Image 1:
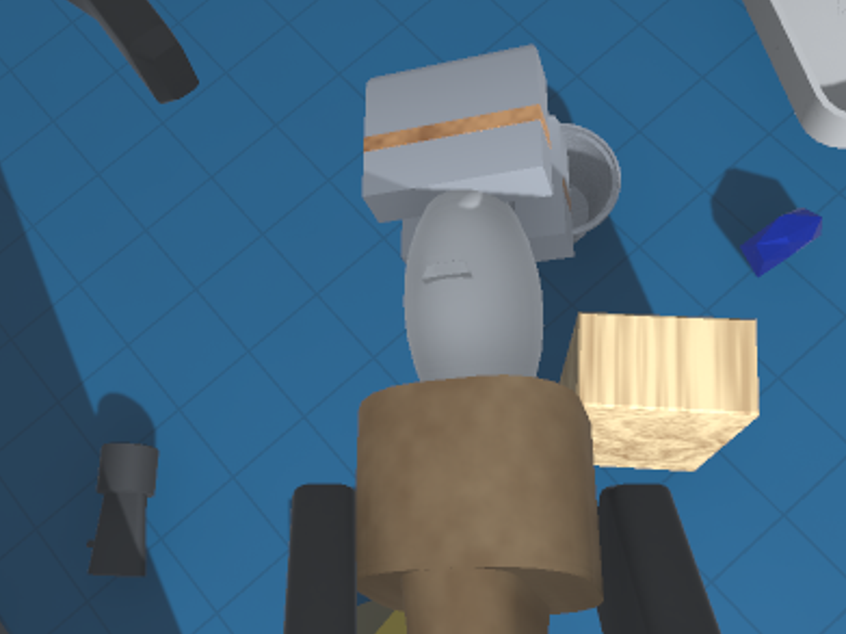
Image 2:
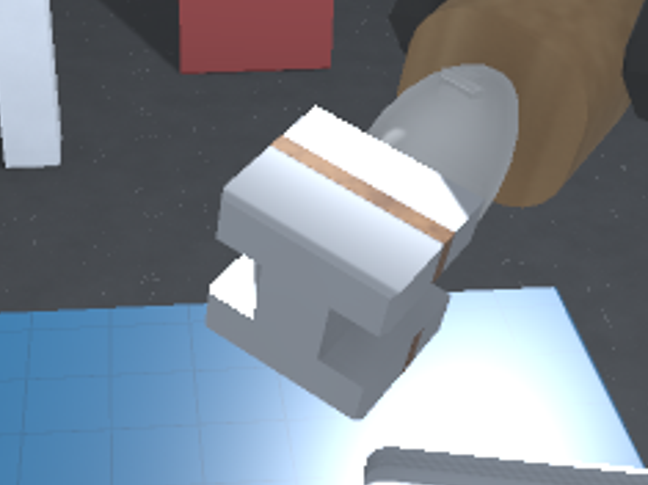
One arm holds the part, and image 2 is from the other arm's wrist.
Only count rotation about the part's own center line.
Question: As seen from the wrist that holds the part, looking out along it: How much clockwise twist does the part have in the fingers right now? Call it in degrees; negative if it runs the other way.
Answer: -20.2

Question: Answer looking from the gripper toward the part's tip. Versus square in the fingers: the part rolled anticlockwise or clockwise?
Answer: Anticlockwise
